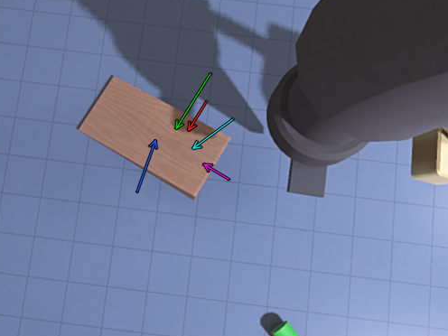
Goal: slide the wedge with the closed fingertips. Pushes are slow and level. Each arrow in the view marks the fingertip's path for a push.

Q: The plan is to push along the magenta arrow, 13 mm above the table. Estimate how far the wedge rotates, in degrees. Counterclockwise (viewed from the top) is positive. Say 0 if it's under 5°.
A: 0
